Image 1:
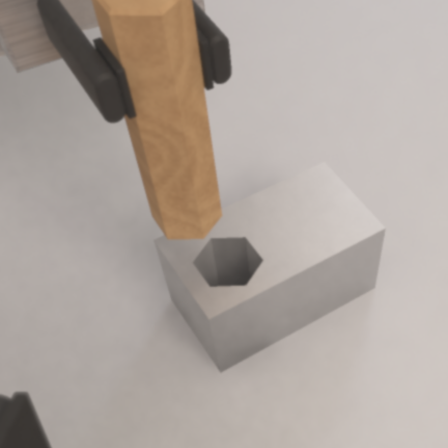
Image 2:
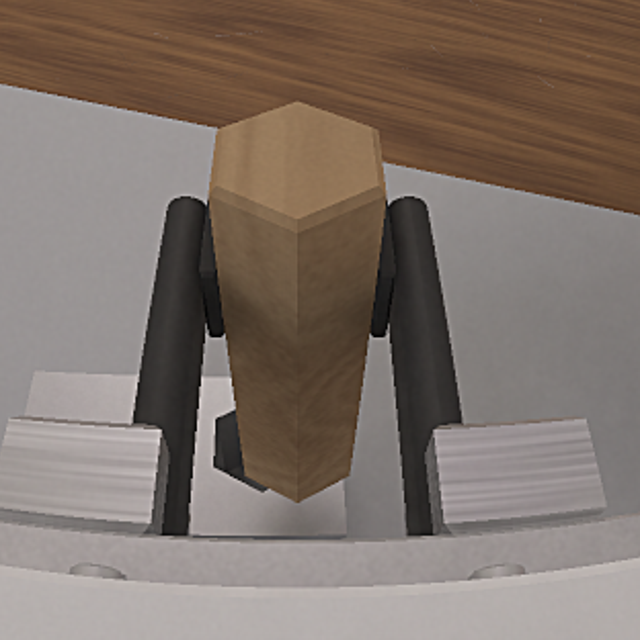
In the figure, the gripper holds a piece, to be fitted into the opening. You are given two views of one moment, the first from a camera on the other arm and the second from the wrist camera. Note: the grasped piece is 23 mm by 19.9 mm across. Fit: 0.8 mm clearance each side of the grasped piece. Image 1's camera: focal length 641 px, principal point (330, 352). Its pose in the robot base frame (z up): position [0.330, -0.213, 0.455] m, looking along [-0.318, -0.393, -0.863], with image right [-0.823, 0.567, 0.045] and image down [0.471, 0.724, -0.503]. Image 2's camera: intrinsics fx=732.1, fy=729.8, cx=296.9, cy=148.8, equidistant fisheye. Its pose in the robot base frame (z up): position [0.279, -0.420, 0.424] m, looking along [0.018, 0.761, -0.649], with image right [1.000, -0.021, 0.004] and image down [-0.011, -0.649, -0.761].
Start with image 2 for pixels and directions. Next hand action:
Shift the piece 7.2 mm left and 10.8 mm away from the camera. Then push it straight in.
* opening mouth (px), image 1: (228, 261)
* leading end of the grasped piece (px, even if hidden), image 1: (187, 218)
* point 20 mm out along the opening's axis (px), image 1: (222, 222)
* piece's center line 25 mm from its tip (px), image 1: (175, 160)
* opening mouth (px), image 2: (262, 442)
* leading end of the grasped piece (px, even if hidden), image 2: (297, 452)
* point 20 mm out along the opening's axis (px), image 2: (259, 399)
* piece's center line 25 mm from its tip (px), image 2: (297, 389)
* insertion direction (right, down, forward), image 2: [0.00, 0.76, 0.65]
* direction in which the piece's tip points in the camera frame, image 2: [0.00, 0.76, 0.65]
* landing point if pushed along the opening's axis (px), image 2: (297, 484)
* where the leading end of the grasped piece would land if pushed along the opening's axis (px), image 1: (194, 250)
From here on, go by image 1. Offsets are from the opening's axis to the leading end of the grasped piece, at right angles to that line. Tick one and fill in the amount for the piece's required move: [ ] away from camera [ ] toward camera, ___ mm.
Toward camera, 7.2 mm
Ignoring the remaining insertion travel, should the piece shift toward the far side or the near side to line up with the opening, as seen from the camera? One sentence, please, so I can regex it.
It should shift toward the near side.
